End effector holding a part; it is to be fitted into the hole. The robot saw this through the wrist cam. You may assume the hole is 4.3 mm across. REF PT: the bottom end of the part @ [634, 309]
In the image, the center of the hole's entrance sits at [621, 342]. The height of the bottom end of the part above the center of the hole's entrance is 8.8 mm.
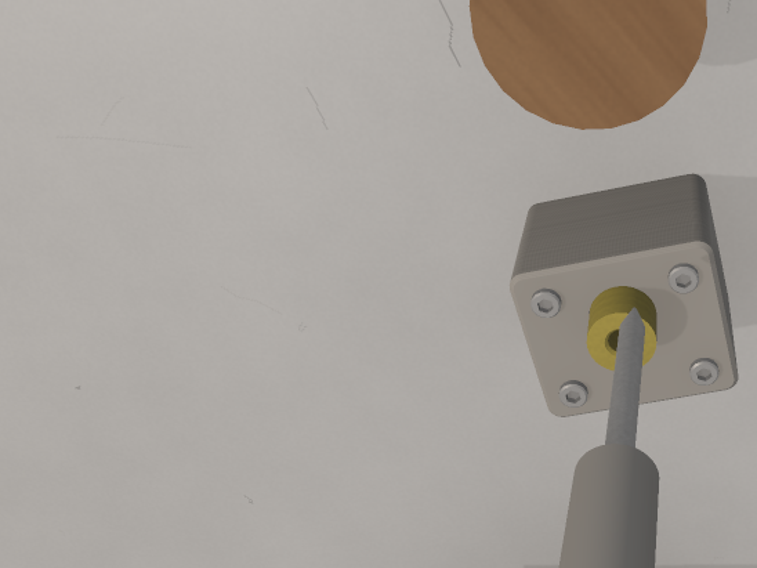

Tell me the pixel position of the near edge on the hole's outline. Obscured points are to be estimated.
[622, 331]
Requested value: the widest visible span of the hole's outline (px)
27
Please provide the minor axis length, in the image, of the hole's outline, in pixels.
23
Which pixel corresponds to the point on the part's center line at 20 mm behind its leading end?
[626, 388]
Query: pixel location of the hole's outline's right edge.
[635, 343]
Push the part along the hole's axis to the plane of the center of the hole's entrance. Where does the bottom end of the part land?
[635, 279]
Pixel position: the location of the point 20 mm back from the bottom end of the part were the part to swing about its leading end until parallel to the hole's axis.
[631, 388]
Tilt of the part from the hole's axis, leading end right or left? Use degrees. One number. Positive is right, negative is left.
2.1
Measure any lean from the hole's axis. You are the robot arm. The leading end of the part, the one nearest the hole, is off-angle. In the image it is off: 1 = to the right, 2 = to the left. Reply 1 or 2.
1
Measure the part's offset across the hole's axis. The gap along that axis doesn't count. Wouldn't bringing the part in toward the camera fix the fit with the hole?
No
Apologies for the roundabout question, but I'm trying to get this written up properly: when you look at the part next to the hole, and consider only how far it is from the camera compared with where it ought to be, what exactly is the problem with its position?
It's too close to the camera
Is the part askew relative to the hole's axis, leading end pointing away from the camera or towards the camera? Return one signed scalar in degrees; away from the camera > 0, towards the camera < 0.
0.1
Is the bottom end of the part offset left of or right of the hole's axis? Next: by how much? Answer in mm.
1.7 mm right
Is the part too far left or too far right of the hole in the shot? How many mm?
Right, 1.7 mm
